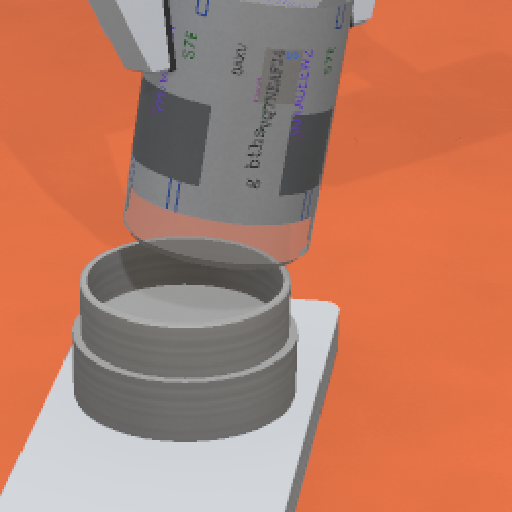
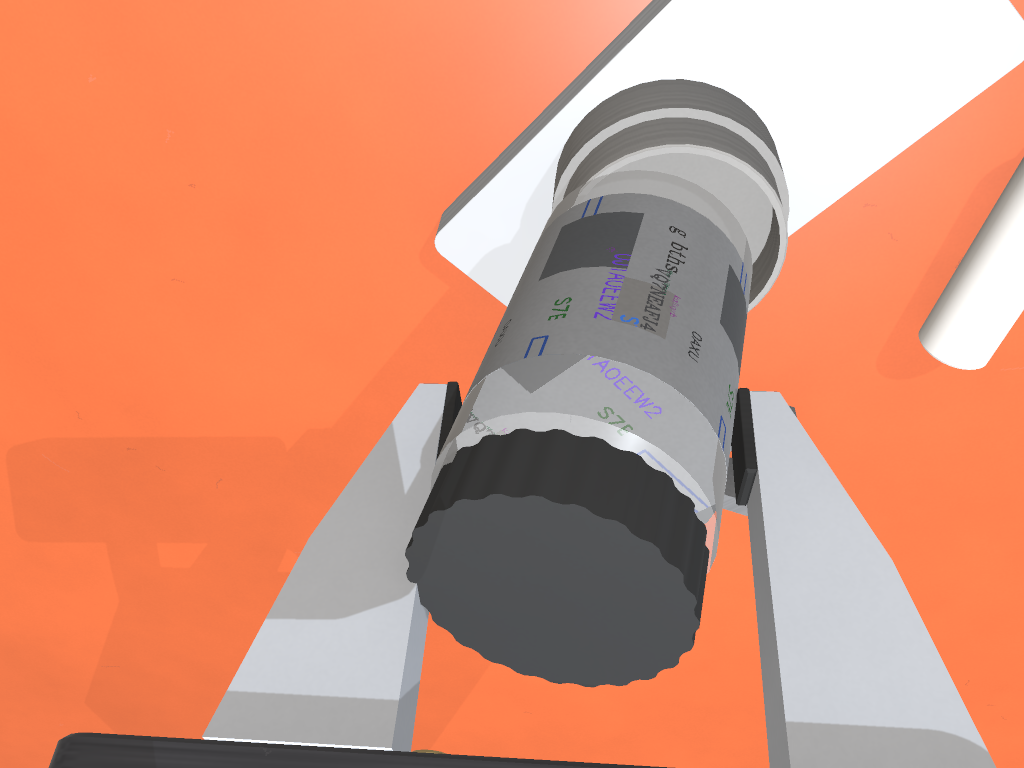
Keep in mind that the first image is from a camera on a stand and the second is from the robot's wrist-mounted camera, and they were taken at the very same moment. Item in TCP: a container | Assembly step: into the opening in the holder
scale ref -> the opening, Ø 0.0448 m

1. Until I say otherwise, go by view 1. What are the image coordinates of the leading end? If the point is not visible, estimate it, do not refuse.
[214, 239]

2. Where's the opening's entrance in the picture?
[185, 279]

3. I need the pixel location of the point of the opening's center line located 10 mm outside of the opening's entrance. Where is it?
[185, 238]

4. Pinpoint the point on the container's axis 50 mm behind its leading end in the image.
[250, 19]

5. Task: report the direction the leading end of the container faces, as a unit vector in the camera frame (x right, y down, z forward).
[-0.14, 0.88, 0.46]

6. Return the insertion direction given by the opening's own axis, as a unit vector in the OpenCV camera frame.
[0.01, 0.84, 0.55]

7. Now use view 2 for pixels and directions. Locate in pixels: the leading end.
[644, 262]

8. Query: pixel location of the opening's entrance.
[671, 251]

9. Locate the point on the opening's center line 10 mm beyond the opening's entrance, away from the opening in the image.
[673, 277]

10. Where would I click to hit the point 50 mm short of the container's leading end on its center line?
[596, 427]

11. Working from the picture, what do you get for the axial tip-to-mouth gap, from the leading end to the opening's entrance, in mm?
9.3 mm

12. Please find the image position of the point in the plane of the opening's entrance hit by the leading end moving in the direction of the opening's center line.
[643, 238]

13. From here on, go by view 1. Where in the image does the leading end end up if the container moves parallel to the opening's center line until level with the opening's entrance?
[214, 277]

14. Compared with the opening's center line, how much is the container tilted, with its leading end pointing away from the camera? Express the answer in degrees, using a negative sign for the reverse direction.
-6.1

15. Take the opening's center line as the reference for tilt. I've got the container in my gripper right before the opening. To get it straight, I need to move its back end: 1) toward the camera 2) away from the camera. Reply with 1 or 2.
1

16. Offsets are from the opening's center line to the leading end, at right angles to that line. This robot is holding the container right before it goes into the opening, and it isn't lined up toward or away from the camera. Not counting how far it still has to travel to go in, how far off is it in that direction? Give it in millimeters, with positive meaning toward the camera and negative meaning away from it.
-1.0 mm

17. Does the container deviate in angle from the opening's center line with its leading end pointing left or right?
Left

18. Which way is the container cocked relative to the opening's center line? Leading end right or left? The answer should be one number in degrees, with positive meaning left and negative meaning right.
8.2
